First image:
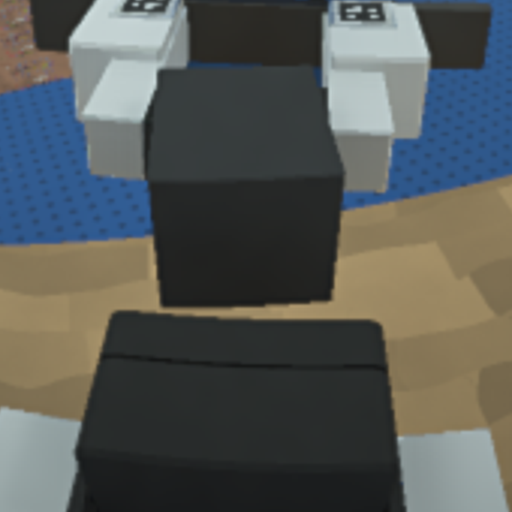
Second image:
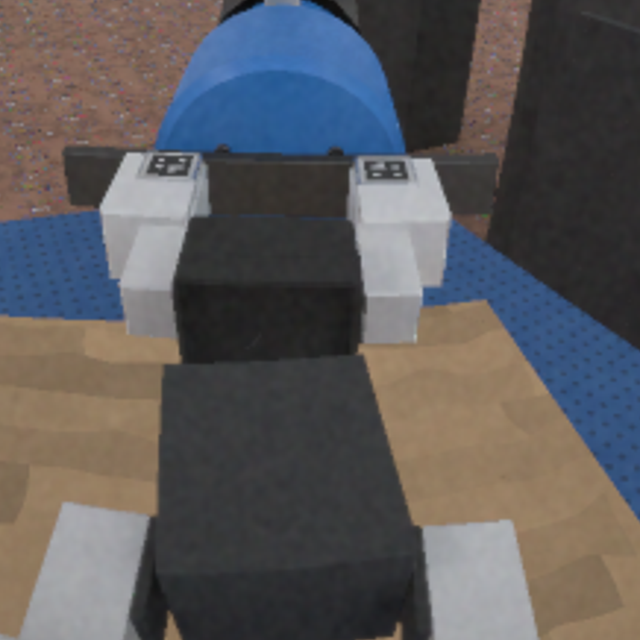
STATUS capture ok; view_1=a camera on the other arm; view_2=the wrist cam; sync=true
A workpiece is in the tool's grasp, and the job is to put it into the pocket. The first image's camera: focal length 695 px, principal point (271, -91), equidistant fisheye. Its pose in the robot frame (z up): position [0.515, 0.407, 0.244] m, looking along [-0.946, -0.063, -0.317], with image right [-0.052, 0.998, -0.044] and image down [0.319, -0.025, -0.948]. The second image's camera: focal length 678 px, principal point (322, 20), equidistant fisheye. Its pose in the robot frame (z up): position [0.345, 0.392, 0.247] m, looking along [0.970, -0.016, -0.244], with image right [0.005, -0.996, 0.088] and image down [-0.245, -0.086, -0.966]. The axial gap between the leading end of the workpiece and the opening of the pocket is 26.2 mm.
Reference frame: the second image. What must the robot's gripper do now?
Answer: Swing the workpiece's tail end 6.9 degrees left, pivoting on its leading end. Shift the workpiece 0.0073 m away from the camera. Then push it straight in.
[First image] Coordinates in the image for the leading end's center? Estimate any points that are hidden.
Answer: (247, 249)
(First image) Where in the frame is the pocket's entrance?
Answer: (245, 393)
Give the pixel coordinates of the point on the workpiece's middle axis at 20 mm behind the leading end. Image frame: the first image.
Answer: (240, 181)
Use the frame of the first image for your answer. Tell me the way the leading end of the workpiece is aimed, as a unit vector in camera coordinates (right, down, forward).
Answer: [0.10, 0.27, -0.96]
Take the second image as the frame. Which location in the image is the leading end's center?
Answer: (266, 420)
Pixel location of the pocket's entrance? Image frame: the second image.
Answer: (267, 348)
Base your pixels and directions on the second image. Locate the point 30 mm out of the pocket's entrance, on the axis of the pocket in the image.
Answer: (260, 459)
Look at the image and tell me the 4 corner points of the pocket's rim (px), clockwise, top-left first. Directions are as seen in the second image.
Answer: (177, 283), (355, 287), (346, 402), (192, 397)
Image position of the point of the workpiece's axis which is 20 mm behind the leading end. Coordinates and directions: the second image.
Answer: (277, 512)
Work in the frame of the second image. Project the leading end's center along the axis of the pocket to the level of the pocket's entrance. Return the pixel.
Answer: (271, 324)
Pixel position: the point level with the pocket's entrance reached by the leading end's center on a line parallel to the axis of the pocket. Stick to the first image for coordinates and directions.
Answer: (238, 366)
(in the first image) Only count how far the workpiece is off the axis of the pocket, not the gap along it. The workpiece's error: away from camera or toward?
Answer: Toward the camera.
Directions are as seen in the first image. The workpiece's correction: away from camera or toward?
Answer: Away from the camera.
